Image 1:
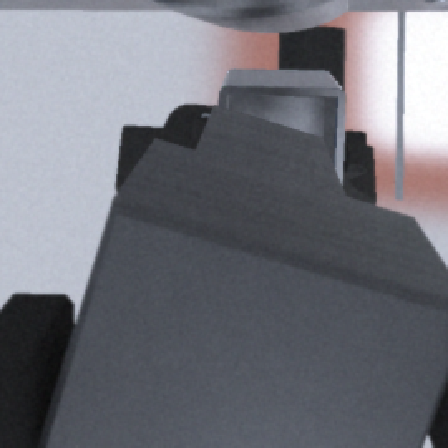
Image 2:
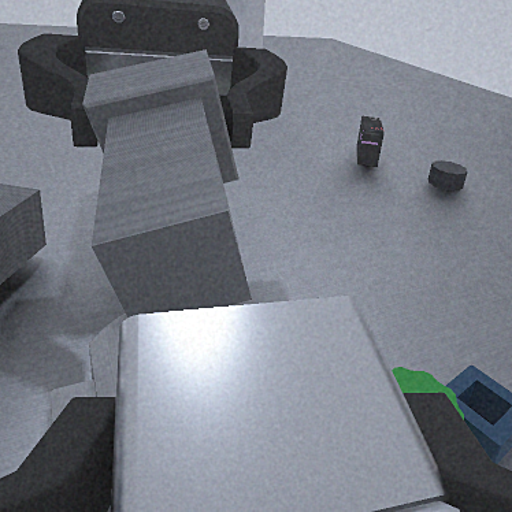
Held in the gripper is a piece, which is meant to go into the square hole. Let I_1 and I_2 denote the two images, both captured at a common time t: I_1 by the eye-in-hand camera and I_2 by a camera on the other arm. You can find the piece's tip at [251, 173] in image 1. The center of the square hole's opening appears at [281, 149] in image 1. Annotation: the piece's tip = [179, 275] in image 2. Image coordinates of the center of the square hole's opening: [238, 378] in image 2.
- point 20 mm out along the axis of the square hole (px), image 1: [283, 169]
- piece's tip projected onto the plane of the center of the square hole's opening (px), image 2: [188, 391]
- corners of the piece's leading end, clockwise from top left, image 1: [214, 104], [322, 137], [287, 241], [181, 209]
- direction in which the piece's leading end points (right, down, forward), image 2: [0.25, 0.54, -0.80]

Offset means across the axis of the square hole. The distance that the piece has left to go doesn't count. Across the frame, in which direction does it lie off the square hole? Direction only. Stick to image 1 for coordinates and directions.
left

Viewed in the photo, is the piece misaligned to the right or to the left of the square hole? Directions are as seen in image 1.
Left

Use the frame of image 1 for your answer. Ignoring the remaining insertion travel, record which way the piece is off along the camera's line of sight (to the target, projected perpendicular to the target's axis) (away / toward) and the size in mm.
Toward, 2.3 mm

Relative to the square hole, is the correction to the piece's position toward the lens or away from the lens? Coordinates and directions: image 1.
Away from the lens

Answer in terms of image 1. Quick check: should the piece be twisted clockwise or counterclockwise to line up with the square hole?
counterclockwise

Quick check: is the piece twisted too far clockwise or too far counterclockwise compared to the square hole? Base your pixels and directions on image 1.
clockwise
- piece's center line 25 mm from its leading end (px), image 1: [249, 211]
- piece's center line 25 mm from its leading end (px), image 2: [173, 209]
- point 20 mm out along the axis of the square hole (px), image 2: [223, 296]
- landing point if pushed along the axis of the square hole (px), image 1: [252, 143]

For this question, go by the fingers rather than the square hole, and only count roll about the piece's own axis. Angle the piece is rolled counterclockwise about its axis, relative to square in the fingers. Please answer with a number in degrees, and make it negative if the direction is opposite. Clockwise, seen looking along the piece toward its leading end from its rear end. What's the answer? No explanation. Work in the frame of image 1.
-16
